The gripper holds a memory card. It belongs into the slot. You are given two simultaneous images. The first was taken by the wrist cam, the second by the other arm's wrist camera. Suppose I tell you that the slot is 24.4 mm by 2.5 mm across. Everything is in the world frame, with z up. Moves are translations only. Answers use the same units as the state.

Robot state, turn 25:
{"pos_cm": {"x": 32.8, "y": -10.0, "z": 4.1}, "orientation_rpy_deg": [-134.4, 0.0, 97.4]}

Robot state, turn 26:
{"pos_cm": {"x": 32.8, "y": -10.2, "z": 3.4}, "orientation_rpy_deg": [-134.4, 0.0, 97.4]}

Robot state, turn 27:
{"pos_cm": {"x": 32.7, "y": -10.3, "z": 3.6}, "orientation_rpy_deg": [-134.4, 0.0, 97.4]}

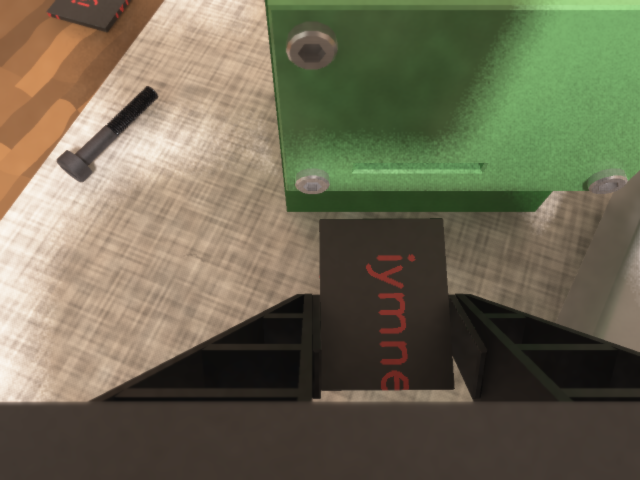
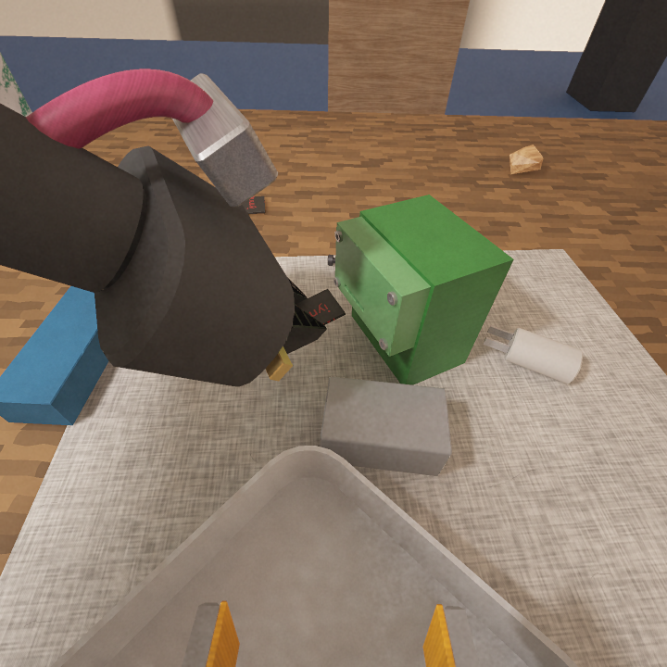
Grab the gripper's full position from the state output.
{"x": 32.7, "y": -10.3, "z": 3.6}
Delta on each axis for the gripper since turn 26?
{"x": -0.1, "y": -0.1, "z": 0.2}
